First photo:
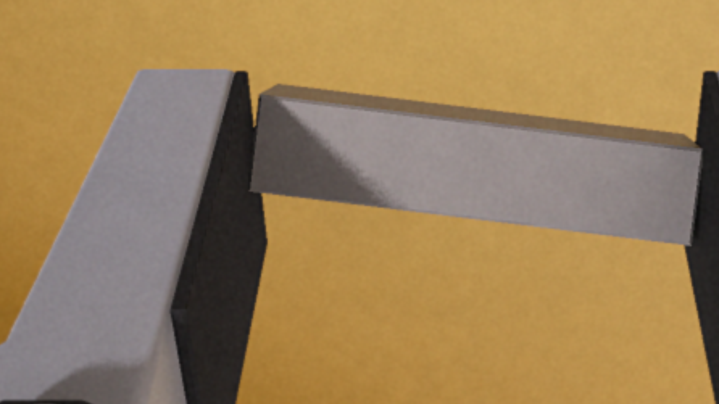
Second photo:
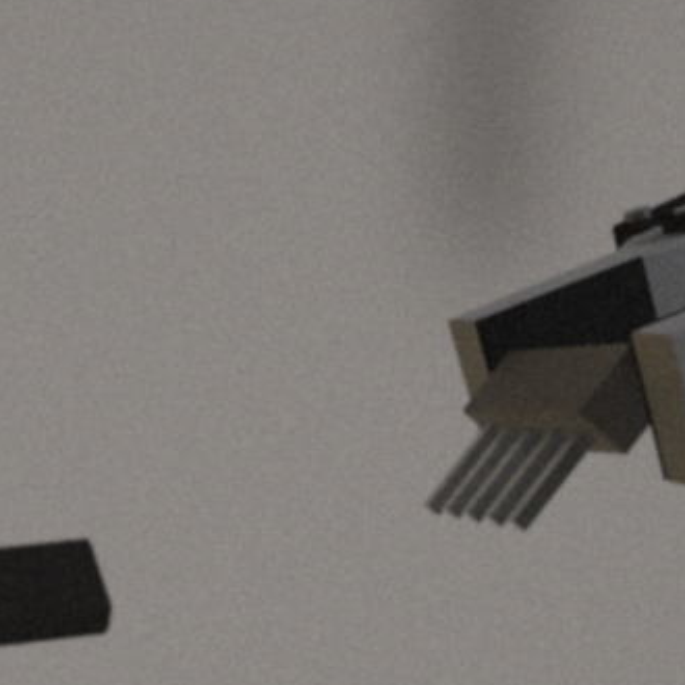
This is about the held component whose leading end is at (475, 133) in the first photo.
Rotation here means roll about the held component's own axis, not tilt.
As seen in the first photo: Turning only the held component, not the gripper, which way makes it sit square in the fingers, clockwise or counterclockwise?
counterclockwise
